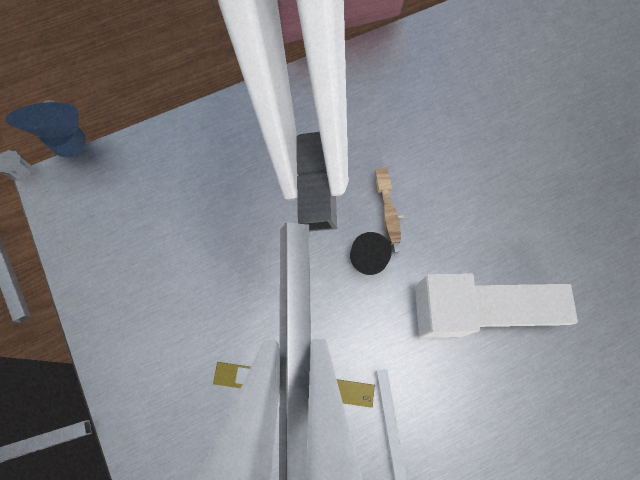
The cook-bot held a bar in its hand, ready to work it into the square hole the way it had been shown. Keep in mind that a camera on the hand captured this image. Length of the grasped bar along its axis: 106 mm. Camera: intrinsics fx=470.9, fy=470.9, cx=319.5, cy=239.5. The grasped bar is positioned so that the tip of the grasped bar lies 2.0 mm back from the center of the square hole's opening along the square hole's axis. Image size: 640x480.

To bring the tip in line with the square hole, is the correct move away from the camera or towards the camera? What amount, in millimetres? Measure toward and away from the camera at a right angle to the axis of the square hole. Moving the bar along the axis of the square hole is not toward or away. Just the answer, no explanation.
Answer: away, 5 mm

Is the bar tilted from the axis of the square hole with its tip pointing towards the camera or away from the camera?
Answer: away

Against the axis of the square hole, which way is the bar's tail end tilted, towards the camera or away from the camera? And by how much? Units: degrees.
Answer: towards, 2 deg

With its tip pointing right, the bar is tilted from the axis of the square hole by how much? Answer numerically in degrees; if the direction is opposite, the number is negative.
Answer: 1

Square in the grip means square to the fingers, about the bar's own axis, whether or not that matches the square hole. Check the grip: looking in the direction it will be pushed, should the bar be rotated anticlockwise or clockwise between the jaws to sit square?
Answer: It should be rotated anticlockwise between the jaws.

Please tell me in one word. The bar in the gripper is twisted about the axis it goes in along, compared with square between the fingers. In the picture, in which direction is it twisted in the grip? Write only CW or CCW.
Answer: CW

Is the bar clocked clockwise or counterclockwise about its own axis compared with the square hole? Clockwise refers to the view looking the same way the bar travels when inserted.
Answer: clockwise

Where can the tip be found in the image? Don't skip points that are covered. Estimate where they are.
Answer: (294, 227)

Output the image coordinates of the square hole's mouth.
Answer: (318, 226)

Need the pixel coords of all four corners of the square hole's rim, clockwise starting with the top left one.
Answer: (303, 223), (327, 221), (332, 228), (309, 230)

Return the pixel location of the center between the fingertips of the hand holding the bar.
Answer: (295, 357)

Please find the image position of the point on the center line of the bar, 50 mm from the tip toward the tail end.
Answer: (295, 350)

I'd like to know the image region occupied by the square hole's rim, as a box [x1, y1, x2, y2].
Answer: [303, 221, 332, 230]

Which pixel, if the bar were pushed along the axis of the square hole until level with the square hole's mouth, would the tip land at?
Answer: (294, 222)
